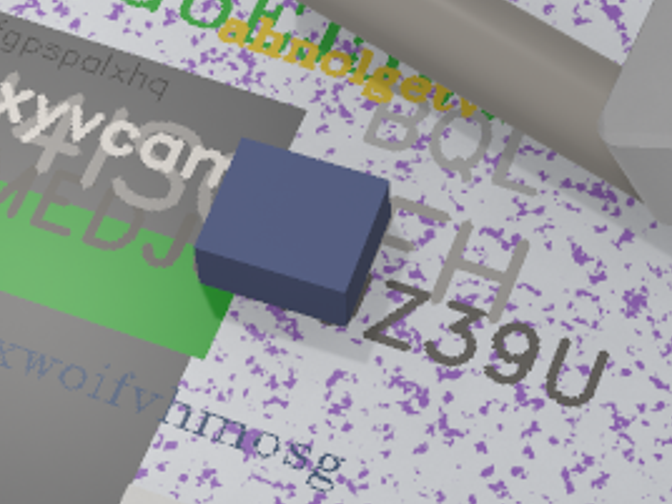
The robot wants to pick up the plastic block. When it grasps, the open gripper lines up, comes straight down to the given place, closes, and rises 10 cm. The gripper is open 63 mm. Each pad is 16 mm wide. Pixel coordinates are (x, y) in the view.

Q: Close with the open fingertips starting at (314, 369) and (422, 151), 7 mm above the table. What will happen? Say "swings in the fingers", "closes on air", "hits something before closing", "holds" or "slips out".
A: holds
